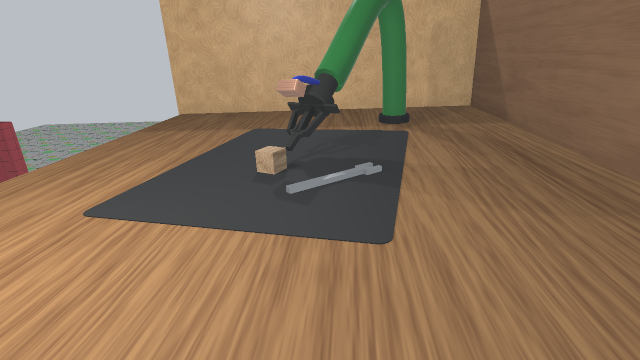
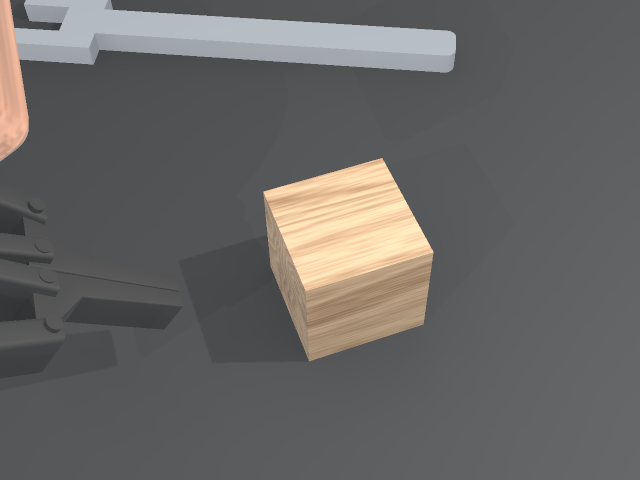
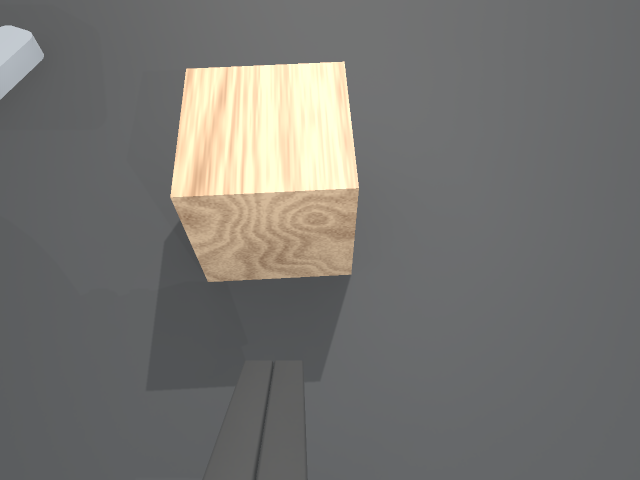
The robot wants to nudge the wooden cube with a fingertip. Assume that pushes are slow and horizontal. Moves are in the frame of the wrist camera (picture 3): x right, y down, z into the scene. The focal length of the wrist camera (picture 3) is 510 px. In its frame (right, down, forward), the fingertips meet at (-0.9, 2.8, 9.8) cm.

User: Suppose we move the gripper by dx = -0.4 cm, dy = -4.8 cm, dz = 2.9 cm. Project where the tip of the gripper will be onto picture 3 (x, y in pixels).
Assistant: (271, 160)

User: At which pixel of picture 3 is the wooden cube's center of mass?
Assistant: (273, 177)

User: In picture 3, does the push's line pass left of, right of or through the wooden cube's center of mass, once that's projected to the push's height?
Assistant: Through it

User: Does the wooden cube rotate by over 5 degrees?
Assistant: No.
